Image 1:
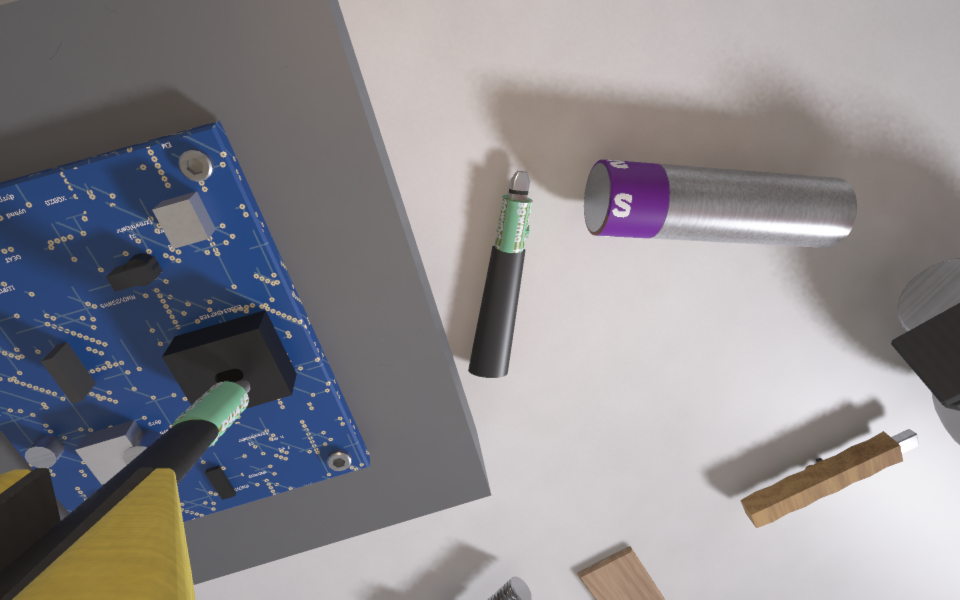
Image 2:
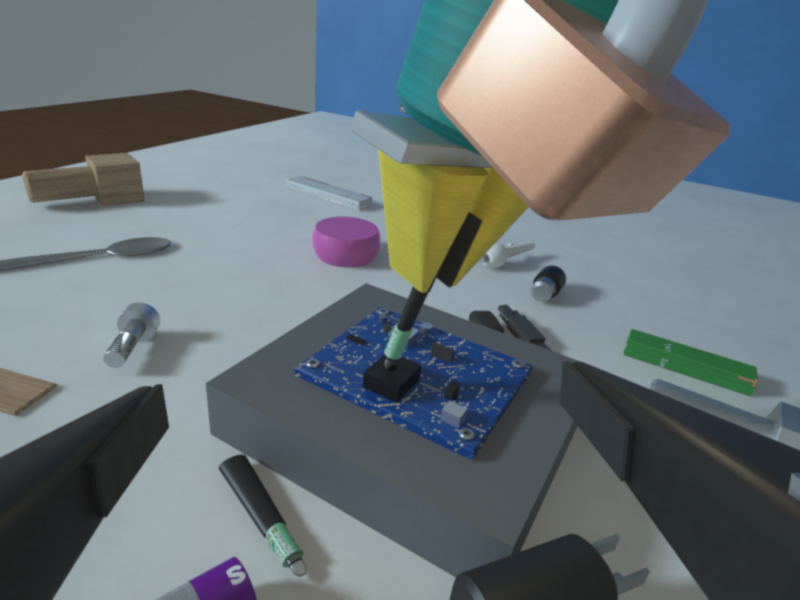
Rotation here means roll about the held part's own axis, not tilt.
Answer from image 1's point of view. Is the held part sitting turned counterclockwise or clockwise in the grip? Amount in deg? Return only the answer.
Counterclockwise, 13°
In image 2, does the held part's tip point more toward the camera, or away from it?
Away
